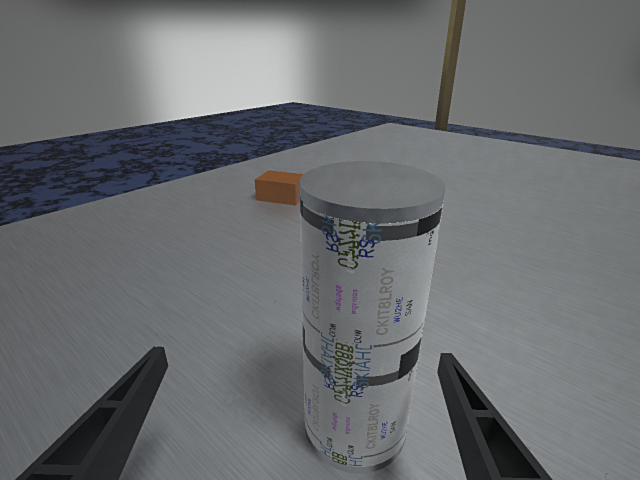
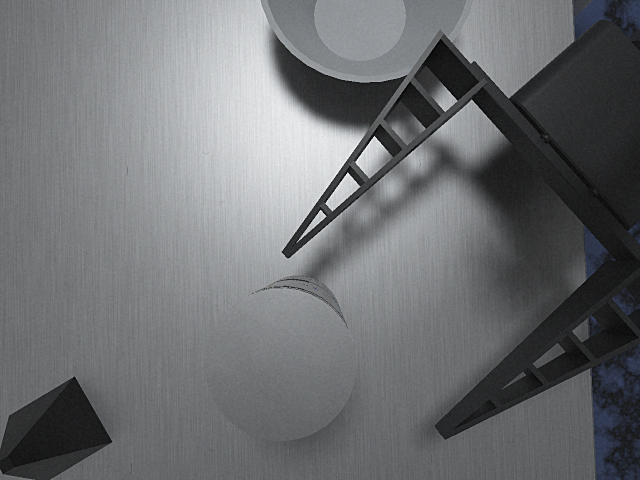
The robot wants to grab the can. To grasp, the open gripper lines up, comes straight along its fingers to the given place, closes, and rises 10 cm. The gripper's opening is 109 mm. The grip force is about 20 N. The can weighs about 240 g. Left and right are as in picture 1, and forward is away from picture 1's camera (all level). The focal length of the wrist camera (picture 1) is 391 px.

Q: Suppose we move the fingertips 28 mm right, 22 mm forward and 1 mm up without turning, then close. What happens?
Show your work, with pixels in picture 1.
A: Open fingertips: (244, 320) and (488, 325)
Their height above the table: 68 mm
Way in: clear.
The fingers overlap it by 26 mm from their tips.
Width at the pads: 52 mm
Once gripped, the pads press on it head-on.
Weight: about 240 g
Center of mass: (361, 323)
The pads can hold that.
Answer: It's held firmly, and lifts cleanly.

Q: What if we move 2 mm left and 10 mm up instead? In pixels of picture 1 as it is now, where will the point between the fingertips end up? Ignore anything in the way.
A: (296, 340)

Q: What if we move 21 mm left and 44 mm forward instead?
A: (263, 294)

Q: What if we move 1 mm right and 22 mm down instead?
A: (305, 398)

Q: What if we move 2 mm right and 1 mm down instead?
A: (305, 361)

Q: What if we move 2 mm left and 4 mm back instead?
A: (297, 366)

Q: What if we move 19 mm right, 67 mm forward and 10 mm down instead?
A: (340, 286)

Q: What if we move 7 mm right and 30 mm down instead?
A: (318, 411)
